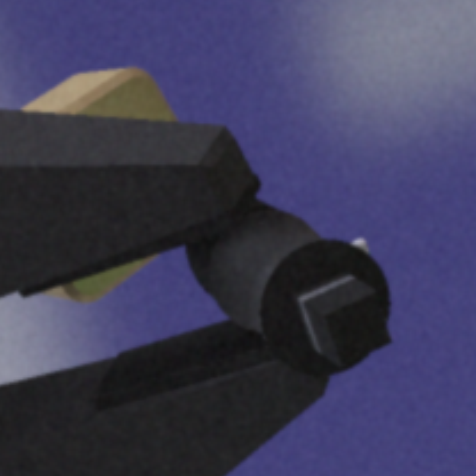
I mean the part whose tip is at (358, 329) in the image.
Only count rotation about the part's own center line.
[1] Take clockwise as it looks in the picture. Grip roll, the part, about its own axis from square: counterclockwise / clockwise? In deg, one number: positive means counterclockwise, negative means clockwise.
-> -8

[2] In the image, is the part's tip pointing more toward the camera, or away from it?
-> Toward
